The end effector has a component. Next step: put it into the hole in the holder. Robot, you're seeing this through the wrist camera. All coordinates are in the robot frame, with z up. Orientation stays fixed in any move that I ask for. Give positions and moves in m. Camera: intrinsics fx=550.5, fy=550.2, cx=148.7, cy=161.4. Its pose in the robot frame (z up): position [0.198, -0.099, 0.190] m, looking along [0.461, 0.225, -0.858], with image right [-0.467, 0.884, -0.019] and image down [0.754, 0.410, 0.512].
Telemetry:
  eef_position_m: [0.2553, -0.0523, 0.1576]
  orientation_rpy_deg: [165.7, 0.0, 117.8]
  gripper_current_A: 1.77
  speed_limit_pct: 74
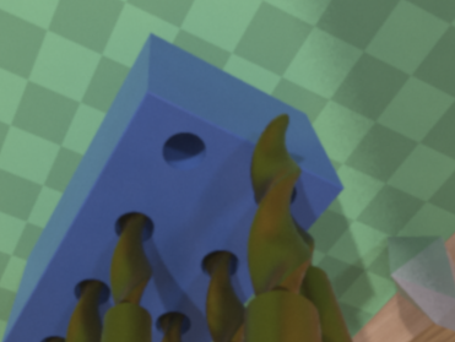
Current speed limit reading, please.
74%
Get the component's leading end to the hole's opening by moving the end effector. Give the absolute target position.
[0.2741, -0.0702, 0.1551]
